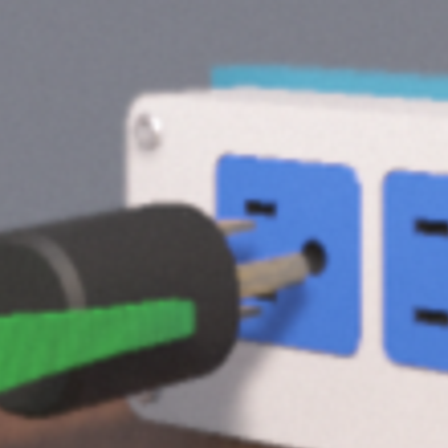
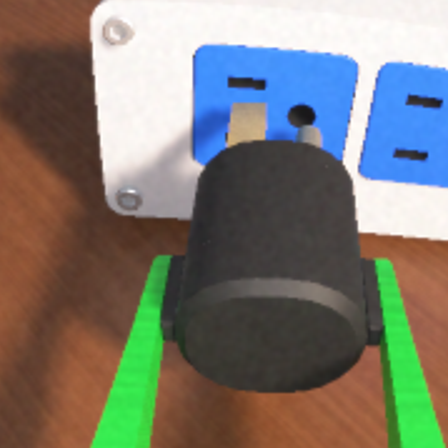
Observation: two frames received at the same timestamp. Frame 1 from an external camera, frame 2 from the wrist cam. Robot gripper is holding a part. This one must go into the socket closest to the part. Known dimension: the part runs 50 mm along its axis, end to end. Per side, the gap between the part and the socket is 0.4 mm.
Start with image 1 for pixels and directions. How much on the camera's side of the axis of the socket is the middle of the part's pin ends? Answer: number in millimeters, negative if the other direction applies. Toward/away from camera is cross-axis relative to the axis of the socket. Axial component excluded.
+1.0
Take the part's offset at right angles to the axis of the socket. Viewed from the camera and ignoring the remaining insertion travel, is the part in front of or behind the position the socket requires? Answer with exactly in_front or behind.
in_front
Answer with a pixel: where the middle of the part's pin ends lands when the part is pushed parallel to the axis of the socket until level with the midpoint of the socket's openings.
(291, 264)
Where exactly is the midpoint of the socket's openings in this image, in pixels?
(284, 253)
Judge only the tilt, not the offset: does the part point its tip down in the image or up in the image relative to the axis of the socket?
up
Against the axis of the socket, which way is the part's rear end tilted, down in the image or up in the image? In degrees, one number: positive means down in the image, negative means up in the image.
+3
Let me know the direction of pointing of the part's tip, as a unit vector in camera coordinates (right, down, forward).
[0.65, 0.02, 0.76]
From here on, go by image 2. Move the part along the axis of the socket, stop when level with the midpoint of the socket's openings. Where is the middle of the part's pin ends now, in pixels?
(277, 120)
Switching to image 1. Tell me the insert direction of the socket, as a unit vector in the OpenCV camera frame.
[0.64, 0.07, 0.76]
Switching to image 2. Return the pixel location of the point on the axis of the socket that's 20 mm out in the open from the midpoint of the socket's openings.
(269, 173)
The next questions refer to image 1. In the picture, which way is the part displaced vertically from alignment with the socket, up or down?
Down
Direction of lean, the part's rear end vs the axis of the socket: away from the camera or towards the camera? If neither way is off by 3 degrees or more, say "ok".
ok
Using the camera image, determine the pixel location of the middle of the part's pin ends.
(270, 267)
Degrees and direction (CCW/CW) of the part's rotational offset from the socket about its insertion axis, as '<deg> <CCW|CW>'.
4 CCW
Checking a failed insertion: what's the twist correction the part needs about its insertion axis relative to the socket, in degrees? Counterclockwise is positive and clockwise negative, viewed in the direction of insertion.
-4°
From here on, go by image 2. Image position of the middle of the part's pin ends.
(277, 133)
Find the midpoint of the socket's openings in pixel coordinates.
(271, 113)
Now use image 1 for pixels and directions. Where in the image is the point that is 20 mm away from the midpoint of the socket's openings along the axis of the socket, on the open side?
(191, 268)
